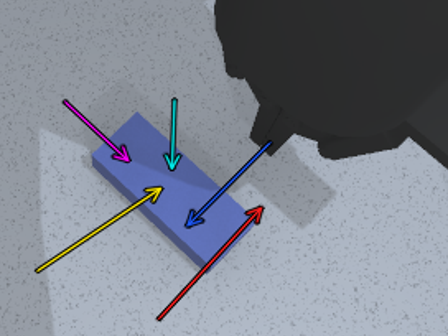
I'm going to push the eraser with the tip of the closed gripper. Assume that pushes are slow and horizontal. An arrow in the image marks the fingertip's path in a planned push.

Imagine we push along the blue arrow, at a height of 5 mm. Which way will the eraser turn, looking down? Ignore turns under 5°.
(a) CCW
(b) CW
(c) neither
b
